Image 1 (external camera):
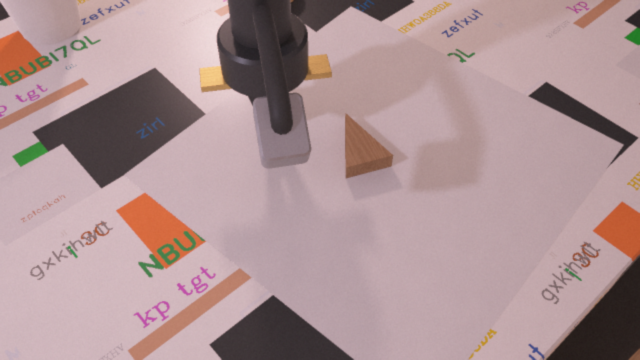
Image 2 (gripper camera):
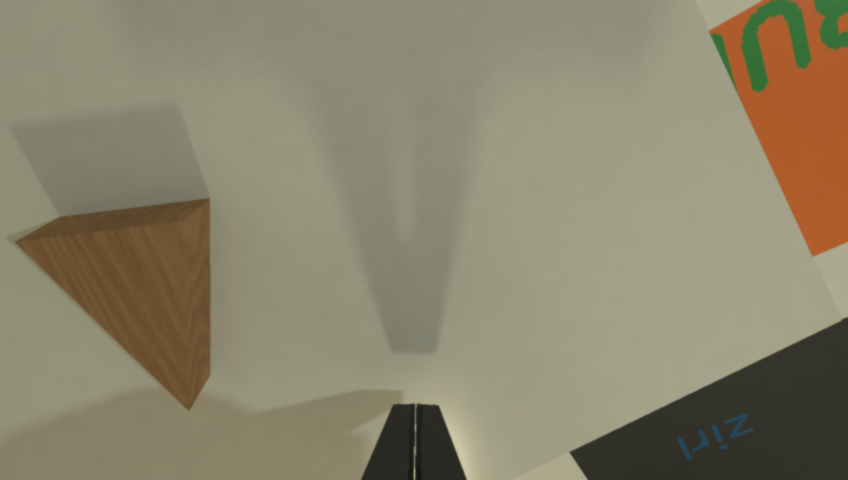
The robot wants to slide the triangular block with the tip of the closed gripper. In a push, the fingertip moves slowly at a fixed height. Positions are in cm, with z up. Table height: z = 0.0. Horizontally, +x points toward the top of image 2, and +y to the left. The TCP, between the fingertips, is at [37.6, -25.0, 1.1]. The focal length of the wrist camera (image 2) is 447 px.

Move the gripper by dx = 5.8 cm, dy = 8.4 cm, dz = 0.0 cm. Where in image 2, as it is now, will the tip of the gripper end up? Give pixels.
[83, 245]

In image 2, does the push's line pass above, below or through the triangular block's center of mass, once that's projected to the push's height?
Above it

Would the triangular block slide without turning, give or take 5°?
No.

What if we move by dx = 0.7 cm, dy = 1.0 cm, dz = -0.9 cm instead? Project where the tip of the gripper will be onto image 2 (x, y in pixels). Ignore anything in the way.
[383, 372]
